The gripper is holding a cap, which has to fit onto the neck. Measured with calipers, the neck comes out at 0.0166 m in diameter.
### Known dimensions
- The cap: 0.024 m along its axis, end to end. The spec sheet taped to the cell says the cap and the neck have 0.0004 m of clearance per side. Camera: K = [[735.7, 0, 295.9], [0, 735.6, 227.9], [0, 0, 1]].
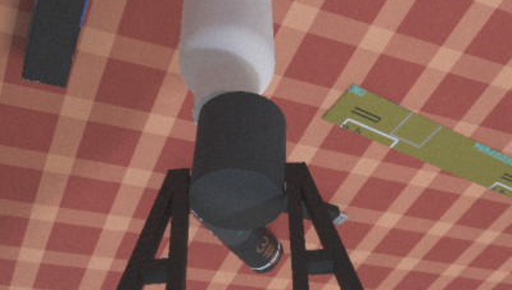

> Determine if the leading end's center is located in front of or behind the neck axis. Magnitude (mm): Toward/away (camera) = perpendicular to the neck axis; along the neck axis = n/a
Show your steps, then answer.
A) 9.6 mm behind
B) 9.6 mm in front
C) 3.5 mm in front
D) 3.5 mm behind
Leading end at [242, 123], neck at [226, 117]
Gap along the axis ≈ 6.6 mm
Pushed straight on, it lands at [242, 106]
Its miss has a component of 11.0 px toward the viewer
Scale that way ≈ 3.16 px/mm
Offset = 11.0 / 3.16 = 3.5 mm
So: C
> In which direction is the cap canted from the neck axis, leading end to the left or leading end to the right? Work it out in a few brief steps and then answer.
Leading end at [242, 123]
20 mm back along its center line: [237, 186]
If it were straight, that would be at [243, 182]
The difference has a component of 5.2 px to the left
At about 4.5 px/mm, that's 5.2 / 4.5 = 1.2 mm
Its tail end leans asin(1.2 / 20) = 3° that way, so its leading end points to the right
So: Right
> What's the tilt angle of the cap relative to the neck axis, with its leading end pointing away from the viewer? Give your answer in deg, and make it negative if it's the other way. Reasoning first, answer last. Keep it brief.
Leading end at [242, 123]
20 mm back along its center line: [237, 186]
If it were straight, that would be at [243, 182]
The difference has a component of 4.4 px away from the viewer
At about 3.17 px/mm, that's 4.4 / 3.17 = 1.4 mm
Its tail end leans asin(1.4 / 20) = 4° that way, so its leading end points toward the viewer
So: -4
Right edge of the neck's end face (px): [259, 117]
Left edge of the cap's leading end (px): [198, 121]
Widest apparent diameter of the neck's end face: 67 px
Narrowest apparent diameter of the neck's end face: 51 px
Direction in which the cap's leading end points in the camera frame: [0.01, -0.79, 0.61]
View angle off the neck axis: 40 degrees
